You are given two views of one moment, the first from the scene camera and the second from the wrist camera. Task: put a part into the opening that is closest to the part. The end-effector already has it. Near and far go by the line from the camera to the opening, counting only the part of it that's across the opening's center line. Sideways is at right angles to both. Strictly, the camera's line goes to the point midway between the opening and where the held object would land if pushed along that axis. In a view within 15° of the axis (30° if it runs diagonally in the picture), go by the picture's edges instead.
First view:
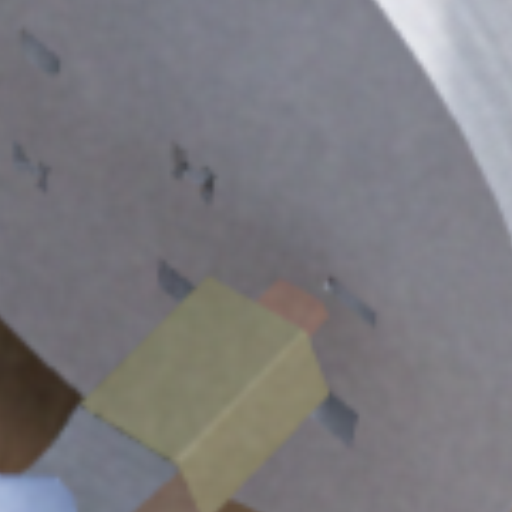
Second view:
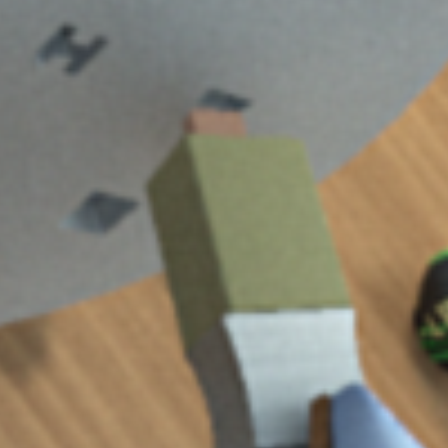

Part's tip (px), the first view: (304, 297)
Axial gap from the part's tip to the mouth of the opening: 2.6 mm
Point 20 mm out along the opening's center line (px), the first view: (189, 449)
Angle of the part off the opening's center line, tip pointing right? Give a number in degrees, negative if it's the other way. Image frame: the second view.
5
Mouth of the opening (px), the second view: (224, 102)
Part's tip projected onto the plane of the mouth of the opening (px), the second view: (202, 93)
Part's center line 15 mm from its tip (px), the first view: (184, 419)
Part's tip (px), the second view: (211, 116)
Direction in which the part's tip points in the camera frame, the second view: [-0.26, -0.85, 0.45]
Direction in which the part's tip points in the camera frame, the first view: [0.69, -0.65, 0.33]
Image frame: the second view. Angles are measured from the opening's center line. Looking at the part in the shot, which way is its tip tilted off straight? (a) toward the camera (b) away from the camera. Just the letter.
a
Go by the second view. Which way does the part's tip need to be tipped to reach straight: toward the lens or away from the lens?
Away from the lens, by 5°.
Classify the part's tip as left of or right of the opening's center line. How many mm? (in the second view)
1.5 mm left
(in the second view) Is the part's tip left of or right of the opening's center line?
Left
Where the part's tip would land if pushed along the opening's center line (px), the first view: (325, 279)
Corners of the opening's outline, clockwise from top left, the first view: (328, 274), (377, 313), (374, 327), (326, 289)
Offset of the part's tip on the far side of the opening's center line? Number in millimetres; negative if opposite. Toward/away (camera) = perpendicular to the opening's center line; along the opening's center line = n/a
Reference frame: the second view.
-2.5
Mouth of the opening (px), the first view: (351, 301)
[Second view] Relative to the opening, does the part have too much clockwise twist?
No.
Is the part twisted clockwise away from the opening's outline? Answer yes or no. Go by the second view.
No
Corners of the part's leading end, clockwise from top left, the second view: (190, 109), (240, 111), (231, 123), (181, 121)
